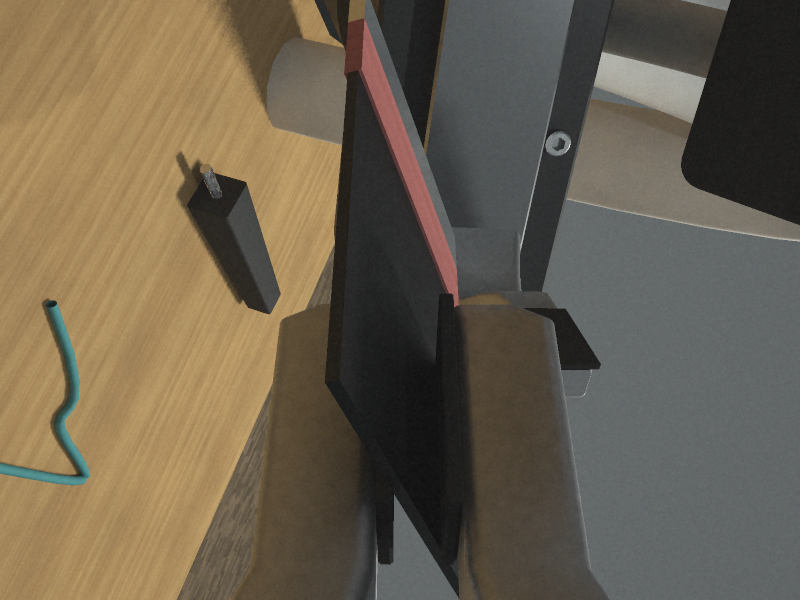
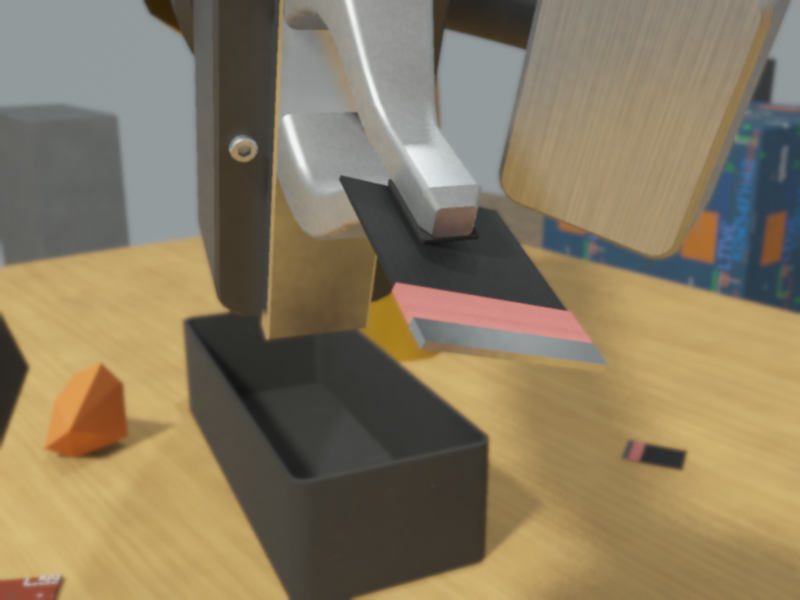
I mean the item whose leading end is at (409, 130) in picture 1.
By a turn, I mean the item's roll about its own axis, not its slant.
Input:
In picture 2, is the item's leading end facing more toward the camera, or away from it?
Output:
Toward
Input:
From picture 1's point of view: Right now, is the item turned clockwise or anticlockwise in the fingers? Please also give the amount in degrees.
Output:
Anticlockwise, 17°
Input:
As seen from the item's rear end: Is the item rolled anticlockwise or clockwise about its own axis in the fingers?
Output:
Anticlockwise
